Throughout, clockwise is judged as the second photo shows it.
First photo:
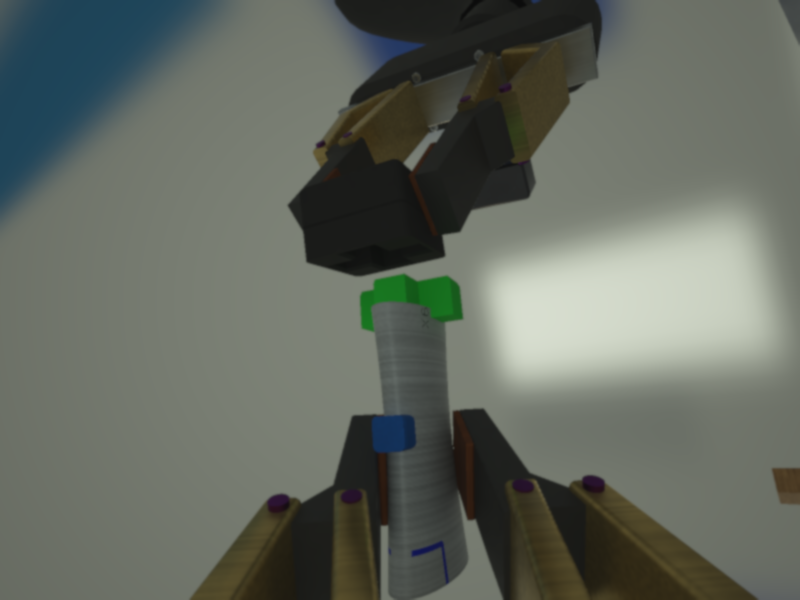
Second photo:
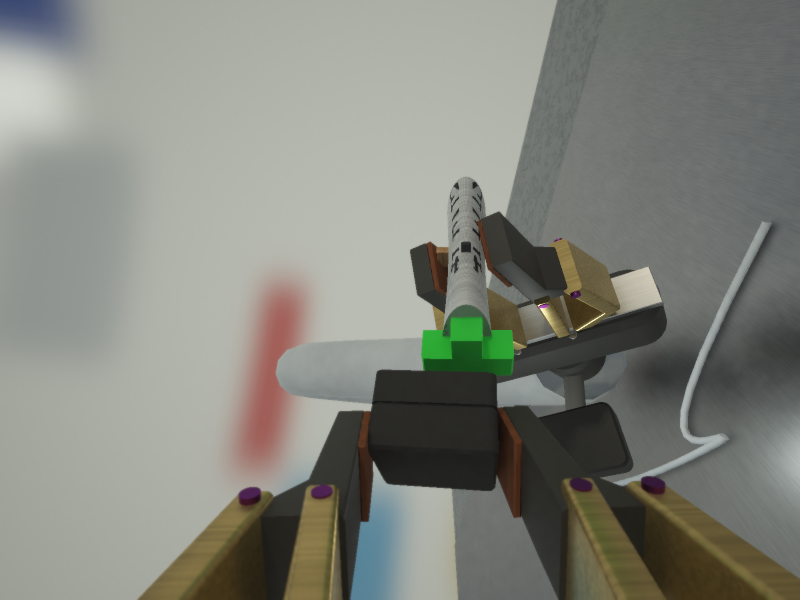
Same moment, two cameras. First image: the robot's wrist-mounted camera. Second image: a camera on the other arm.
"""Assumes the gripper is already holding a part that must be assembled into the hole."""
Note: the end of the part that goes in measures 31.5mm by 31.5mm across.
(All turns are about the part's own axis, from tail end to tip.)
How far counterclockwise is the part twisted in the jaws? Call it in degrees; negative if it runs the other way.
-25.7
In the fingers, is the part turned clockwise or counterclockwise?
Clockwise
